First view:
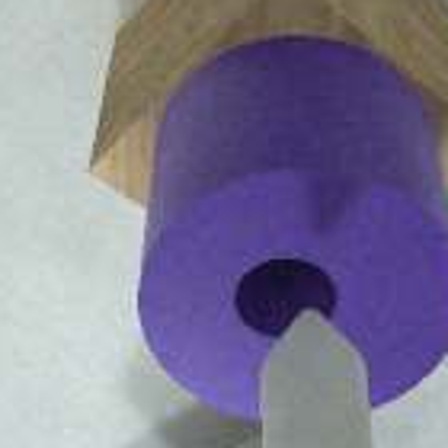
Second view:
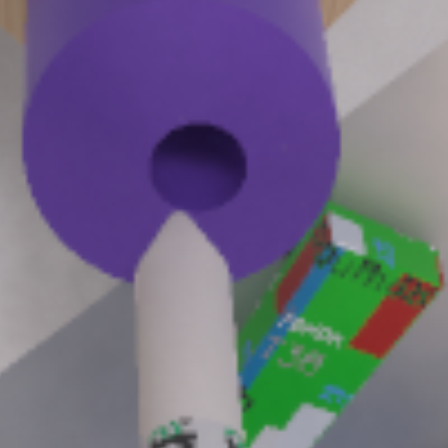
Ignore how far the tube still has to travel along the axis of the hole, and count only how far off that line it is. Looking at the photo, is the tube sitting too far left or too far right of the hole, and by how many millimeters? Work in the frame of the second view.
Too far left, 3 mm
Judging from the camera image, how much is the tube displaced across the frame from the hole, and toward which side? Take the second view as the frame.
3 mm toward the left
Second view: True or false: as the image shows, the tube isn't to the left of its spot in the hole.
False
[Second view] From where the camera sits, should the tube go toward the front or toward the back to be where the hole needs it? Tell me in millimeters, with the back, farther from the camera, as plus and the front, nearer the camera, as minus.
-2 mm
